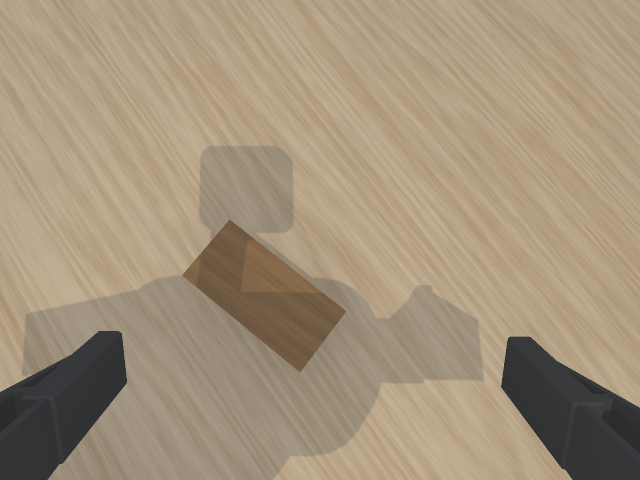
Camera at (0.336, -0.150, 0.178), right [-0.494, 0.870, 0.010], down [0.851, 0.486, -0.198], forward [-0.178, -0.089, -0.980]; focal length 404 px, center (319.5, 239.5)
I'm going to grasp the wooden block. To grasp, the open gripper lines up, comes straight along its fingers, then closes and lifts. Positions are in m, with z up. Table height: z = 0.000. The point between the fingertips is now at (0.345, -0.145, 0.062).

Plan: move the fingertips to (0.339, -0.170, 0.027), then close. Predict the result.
It slips out of the fingers as they lift.

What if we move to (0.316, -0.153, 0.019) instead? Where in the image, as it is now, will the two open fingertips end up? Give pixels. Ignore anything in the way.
(202, 271) and (465, 275)

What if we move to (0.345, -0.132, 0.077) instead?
(142, 391) and (580, 396)
